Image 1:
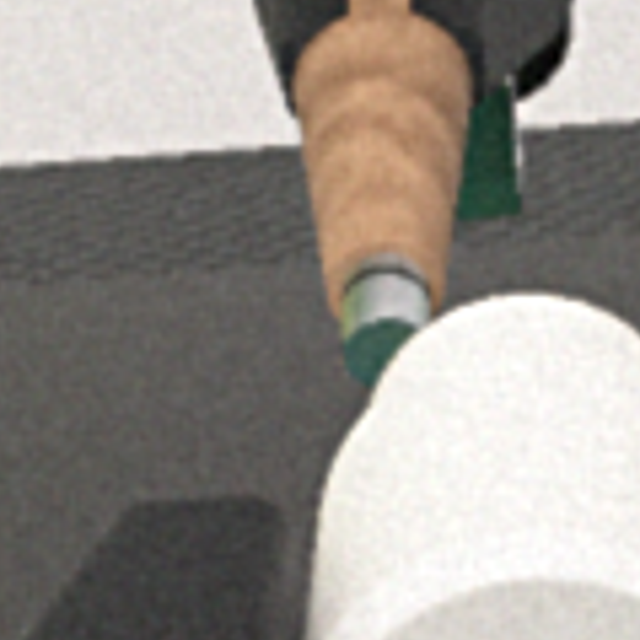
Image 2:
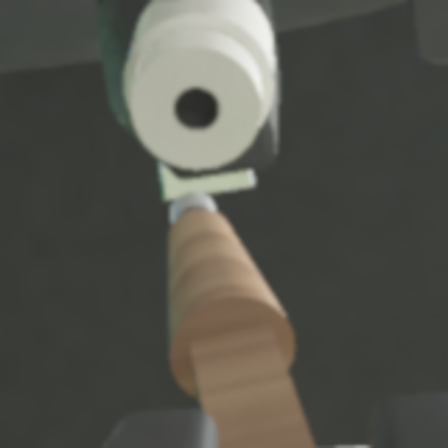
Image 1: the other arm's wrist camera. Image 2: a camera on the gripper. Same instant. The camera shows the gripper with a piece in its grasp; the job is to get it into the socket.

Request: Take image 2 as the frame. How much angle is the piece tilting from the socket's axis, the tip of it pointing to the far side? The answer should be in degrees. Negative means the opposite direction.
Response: 0
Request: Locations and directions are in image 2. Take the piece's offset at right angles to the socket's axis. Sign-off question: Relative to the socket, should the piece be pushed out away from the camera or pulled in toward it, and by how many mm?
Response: In toward the camera, 6.8 mm
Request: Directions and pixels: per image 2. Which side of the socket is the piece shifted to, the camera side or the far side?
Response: The far side, 6.8 mm.
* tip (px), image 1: [386, 353]
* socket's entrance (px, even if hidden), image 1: [527, 444]
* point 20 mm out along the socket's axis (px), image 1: [519, 265]
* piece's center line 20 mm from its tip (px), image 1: [383, 151]
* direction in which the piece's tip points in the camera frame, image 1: [0.07, 0.44, -0.90]
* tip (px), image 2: [191, 210]
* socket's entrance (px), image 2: [196, 109]
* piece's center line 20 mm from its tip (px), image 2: [220, 307]
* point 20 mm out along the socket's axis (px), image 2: [188, 181]
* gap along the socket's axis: 12.0 mm
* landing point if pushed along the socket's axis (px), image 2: [196, 165]
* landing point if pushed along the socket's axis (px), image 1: [376, 470]
